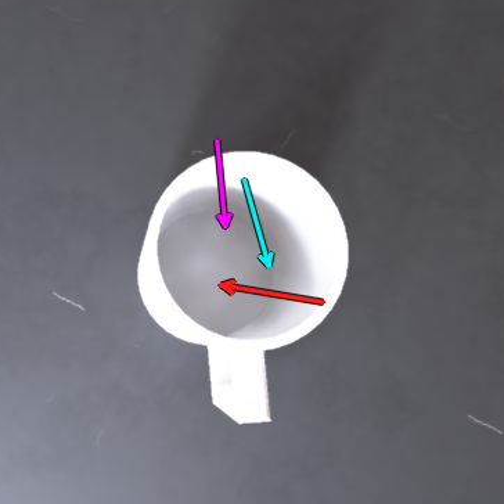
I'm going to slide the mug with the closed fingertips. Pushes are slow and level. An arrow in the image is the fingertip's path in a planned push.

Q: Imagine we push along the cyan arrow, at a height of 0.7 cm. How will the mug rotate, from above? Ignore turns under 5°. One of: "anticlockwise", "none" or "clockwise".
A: clockwise
